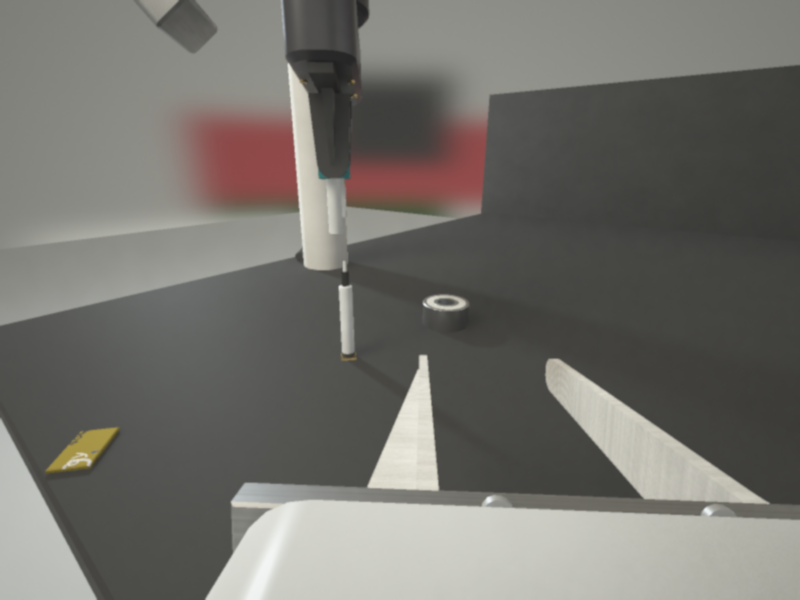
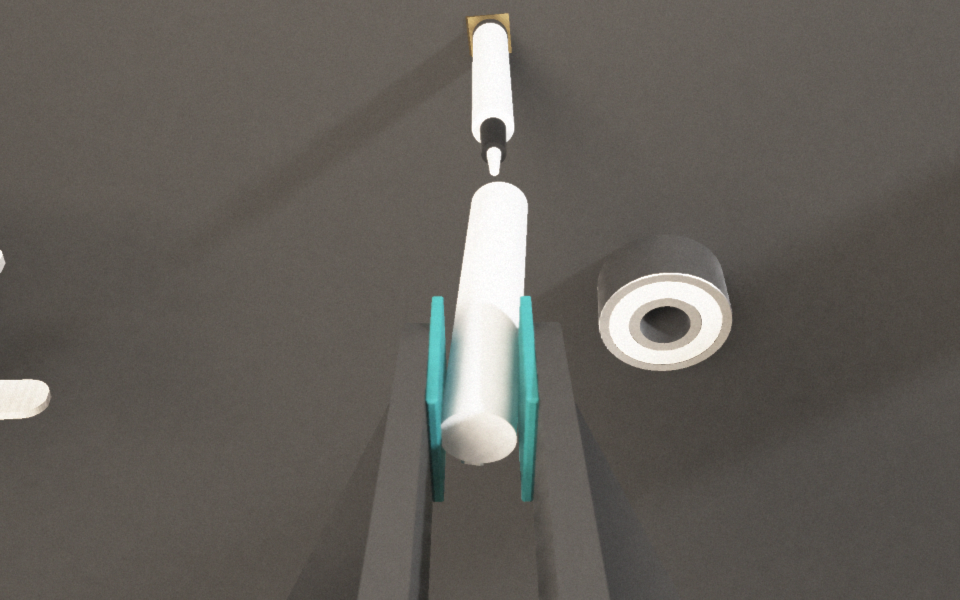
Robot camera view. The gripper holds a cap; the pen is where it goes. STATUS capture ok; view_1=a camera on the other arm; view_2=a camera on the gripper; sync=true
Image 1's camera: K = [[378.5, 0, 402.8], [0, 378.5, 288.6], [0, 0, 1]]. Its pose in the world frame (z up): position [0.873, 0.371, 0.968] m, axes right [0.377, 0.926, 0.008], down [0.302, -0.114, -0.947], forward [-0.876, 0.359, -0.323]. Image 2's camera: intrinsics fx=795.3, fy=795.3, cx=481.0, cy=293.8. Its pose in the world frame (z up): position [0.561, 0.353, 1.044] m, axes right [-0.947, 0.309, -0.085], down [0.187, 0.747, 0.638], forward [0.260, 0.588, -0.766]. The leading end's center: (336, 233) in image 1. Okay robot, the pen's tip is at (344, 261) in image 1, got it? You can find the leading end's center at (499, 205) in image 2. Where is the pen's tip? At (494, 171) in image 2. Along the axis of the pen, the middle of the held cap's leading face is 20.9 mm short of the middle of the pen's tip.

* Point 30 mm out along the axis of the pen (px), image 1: (342, 221)
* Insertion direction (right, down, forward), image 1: [0.01, 0.97, 0.24]
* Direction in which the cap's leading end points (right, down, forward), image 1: [0.00, 0.95, 0.31]
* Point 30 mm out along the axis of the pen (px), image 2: (497, 254)
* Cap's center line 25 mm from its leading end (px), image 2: (491, 287)
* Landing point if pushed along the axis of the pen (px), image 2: (497, 151)
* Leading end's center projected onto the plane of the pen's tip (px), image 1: (338, 261)
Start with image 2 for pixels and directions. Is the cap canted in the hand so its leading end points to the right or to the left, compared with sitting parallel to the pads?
Right
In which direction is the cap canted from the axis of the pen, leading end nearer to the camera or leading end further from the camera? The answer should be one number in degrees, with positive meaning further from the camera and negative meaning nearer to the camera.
0
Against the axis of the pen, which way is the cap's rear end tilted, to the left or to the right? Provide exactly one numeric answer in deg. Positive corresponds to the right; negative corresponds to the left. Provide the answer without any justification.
-4
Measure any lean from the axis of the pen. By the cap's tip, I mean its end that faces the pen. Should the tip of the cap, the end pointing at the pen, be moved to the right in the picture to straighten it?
No
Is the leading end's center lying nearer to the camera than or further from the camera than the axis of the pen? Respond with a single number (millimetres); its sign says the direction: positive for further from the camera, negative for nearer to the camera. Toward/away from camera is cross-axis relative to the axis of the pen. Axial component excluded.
-4.9
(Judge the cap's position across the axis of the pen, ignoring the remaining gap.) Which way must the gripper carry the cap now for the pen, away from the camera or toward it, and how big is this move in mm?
Away from the camera, 4.9 mm.
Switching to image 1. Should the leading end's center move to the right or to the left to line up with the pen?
Right
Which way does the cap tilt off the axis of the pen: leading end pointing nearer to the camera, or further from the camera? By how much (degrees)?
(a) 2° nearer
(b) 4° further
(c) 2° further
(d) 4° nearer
b
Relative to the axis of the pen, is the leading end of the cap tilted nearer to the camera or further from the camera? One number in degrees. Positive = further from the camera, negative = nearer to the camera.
4
